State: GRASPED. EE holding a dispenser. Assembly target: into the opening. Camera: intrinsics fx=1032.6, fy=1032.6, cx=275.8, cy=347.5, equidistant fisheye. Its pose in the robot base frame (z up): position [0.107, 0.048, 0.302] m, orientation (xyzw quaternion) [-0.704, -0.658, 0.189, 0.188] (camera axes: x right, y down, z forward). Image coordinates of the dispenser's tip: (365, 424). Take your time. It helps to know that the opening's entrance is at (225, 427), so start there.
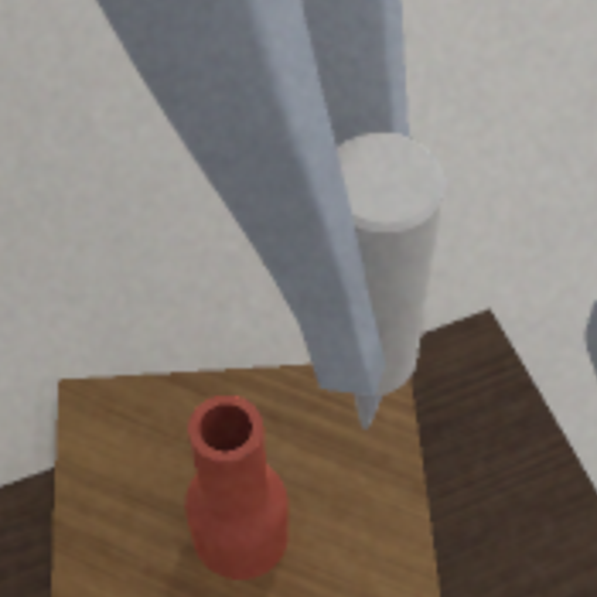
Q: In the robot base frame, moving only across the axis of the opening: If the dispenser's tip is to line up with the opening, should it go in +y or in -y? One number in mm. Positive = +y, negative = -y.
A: -31.7
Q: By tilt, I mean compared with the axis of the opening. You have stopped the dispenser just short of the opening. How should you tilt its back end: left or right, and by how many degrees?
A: Right, 2°
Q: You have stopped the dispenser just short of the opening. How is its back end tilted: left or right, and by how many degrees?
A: Left, 2°
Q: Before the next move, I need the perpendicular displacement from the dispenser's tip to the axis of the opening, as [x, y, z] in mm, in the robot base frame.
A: [-11.9, -31.7, 0.0]
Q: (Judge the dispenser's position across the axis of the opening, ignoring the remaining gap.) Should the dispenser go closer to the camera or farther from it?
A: Farther
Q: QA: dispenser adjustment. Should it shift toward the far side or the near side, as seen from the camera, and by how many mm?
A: Far side, 10.0 mm
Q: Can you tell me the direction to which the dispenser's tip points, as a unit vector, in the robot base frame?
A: [-0.08, 0.04, -1.00]
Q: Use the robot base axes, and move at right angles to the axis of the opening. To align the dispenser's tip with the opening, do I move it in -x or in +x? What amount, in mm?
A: 11.9 mm -x
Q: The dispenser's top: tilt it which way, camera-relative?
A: Away from the camera.
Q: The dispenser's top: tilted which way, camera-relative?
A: Toward the camera.
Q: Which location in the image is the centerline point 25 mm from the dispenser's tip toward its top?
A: (369, 378)
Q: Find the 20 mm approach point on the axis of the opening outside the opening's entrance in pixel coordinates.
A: (220, 387)
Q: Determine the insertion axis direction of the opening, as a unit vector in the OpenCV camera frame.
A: [0.02, 0.51, 0.86]
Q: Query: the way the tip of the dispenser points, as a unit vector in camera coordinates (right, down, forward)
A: [0.05, 0.44, 0.90]
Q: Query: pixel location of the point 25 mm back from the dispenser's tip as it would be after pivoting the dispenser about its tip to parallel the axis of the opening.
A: (372, 368)
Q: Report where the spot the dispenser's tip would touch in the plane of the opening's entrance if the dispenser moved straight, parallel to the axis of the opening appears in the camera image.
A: (360, 463)
